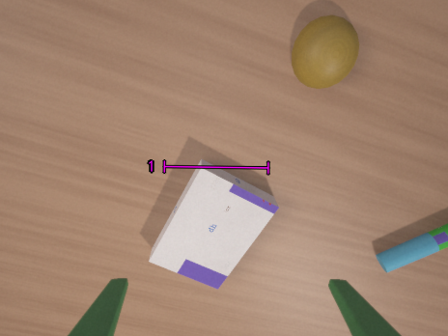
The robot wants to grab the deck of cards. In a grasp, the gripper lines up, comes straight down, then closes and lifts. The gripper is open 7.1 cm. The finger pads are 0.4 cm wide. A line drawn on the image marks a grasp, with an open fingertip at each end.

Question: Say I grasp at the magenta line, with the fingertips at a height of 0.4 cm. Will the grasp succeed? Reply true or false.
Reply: false
